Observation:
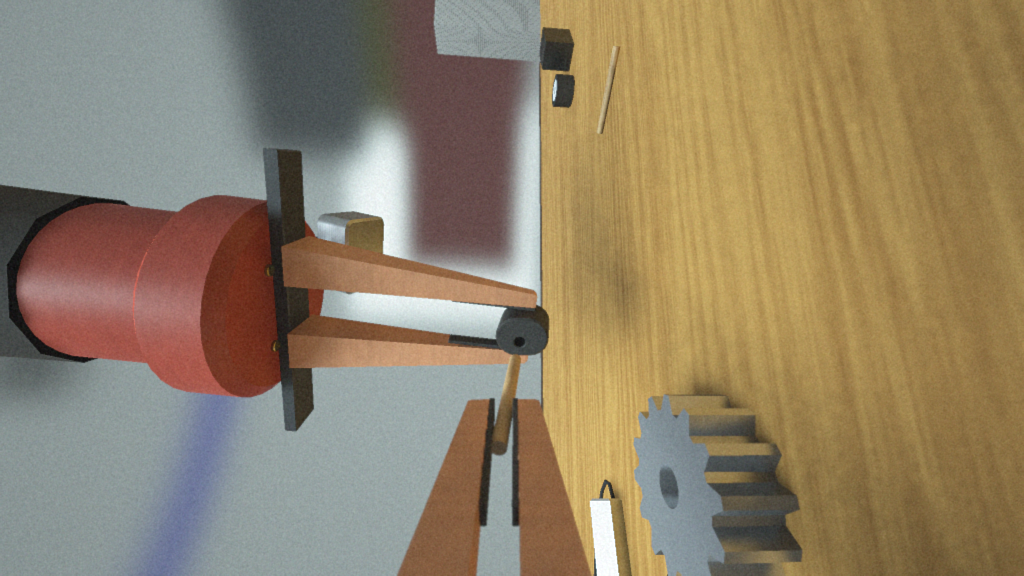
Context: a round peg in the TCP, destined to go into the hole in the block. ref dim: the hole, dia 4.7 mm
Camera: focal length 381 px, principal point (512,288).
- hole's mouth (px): (519,342)
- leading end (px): (515,359)
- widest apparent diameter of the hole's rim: 11 px
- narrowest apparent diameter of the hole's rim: 10 px
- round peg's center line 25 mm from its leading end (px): (509,393)
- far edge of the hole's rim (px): (518,347)
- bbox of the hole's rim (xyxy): [514, 337, 525, 347]
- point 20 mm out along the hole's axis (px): (514,366)
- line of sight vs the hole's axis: 28°
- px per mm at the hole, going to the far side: 2.1
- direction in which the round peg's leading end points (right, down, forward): [0.09, -0.26, 0.96]
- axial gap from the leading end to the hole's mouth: 17 mm
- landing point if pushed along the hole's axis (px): (519,339)
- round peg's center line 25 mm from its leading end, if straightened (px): (507,398)
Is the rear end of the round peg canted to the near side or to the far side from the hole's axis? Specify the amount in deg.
near side, 4°
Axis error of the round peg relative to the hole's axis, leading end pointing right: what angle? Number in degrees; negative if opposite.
-1
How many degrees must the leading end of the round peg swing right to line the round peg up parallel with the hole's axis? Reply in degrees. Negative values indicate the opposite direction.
+1
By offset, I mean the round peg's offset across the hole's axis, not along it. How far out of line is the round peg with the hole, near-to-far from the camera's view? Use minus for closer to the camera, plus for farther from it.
-1 mm
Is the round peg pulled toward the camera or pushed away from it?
pulled
